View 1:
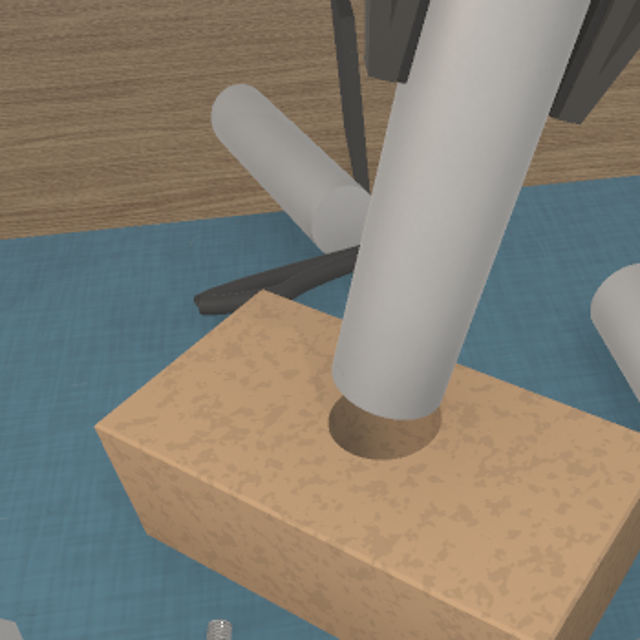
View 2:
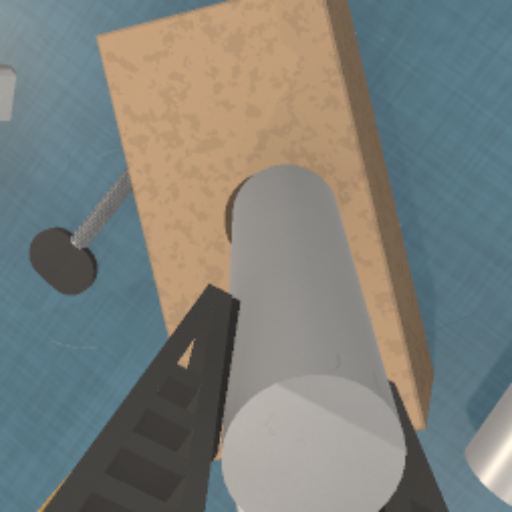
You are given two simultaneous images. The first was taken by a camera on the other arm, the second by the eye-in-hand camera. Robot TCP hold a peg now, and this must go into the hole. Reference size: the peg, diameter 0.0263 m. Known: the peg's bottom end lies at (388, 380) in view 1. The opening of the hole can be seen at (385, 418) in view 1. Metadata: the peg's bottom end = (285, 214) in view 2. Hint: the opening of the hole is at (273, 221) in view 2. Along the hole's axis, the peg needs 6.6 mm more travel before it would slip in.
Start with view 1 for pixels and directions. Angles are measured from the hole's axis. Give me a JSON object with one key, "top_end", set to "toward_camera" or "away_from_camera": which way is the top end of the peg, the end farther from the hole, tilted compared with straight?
{"top_end": "away_from_camera"}
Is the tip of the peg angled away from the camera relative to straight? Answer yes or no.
no
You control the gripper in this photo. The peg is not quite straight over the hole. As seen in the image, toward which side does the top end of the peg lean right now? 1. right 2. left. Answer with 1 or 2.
1
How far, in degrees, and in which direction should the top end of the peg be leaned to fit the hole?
18° to the left
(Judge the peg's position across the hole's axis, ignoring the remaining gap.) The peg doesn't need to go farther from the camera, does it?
No, it doesn't.
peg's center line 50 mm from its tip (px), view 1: (452, 167)
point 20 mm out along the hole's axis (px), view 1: (378, 349)
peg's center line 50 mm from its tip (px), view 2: (296, 305)
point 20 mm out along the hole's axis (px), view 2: (254, 238)
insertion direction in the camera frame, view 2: [0.20, -0.07, 0.98]
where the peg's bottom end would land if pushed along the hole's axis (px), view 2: (291, 210)
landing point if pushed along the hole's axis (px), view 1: (390, 402)
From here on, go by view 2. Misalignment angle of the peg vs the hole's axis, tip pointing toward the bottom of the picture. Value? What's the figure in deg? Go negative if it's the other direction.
-10
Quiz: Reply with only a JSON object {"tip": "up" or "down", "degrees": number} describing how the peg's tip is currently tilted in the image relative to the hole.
{"tip": "up", "degrees": 10}
